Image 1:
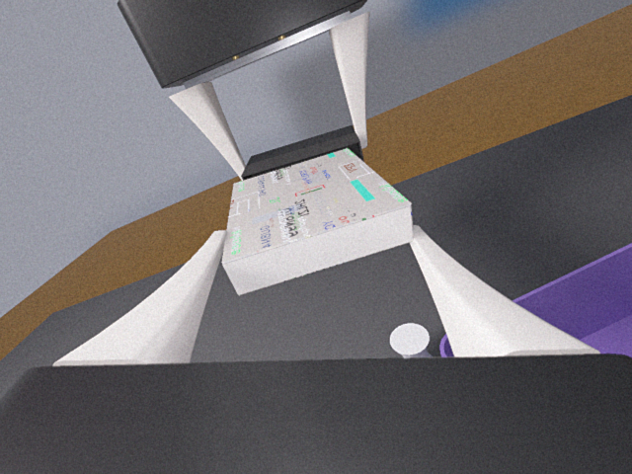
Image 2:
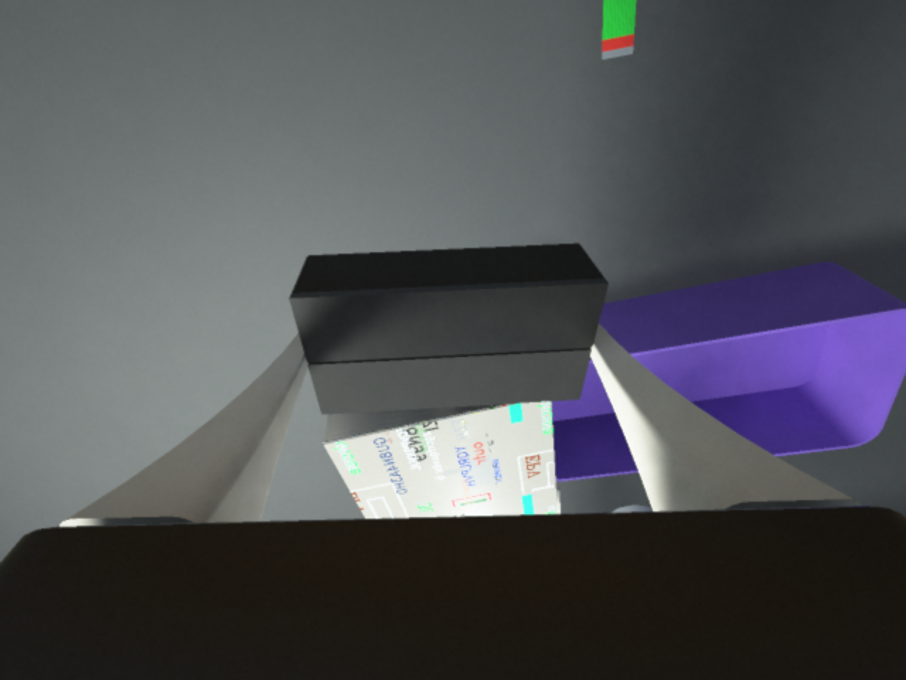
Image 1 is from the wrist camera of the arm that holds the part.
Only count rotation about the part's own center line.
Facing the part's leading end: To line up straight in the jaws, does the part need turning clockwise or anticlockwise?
anticlockwise

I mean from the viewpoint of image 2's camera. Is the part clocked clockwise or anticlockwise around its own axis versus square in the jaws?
clockwise

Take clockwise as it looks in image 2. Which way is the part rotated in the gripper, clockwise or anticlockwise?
clockwise

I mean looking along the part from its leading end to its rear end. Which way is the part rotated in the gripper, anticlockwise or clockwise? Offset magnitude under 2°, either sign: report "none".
clockwise
